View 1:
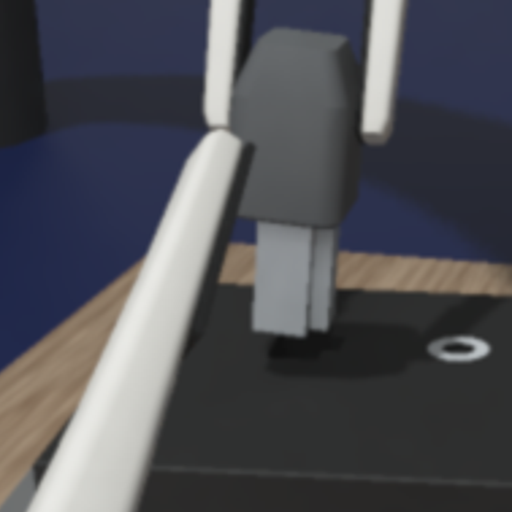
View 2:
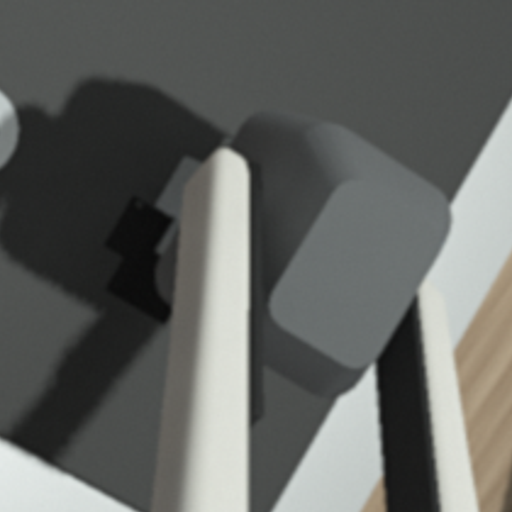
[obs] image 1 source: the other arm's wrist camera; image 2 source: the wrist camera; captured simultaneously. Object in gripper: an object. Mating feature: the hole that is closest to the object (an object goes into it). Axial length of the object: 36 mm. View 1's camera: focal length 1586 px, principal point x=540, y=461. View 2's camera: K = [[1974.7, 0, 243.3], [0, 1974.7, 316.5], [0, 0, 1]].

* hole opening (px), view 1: x=300, y=341
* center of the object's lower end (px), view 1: x=287, y=320
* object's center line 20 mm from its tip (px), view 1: x=296, y=168
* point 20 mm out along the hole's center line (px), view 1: x=293, y=196
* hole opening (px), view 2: x=168, y=251
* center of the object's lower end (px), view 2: x=220, y=213
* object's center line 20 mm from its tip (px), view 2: x=288, y=244
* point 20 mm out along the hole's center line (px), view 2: x=252, y=287
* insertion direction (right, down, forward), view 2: [-0.37, -0.18, 0.91]
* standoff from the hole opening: 5.0 mm
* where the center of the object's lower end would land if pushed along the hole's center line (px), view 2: x=200, y=206
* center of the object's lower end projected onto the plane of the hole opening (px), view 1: x=289, y=355
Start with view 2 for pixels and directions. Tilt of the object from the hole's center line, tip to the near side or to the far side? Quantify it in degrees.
6° to the far side
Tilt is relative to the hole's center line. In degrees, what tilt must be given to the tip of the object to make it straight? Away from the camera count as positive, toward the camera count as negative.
-6°
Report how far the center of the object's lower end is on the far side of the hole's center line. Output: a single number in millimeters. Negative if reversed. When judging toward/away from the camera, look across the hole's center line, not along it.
1.3
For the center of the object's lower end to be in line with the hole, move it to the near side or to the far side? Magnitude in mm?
1.3 mm to the near side
